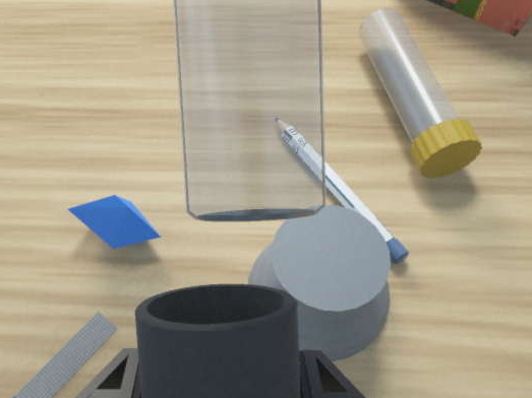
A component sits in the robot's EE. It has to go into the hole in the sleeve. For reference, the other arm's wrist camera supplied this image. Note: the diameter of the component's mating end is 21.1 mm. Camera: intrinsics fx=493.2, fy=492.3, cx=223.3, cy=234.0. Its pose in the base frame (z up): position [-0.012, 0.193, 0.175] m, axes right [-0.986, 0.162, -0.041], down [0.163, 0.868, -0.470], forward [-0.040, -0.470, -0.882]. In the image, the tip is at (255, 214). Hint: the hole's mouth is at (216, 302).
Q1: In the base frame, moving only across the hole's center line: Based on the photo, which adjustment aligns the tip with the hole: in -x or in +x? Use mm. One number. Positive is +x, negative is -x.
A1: 6.4
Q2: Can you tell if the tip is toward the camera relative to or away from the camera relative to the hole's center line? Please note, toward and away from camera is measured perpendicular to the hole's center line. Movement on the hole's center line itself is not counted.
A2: Toward
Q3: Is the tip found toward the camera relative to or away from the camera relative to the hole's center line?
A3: Toward
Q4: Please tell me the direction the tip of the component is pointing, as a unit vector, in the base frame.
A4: [0.10, 0.80, -0.59]
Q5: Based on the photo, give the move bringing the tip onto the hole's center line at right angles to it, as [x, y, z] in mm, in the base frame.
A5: [6.4, -6.9, -8.3]
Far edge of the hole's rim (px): (217, 285)
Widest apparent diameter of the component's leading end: 125 px
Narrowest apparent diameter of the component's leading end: 12 px
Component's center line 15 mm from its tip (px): (251, 113)
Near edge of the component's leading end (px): (259, 221)
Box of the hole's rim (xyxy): [146, 285, 285, 323]
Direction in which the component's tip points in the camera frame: [0.05, 0.99, 0.13]
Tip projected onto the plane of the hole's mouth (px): (260, 317)
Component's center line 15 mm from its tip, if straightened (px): (251, 113)
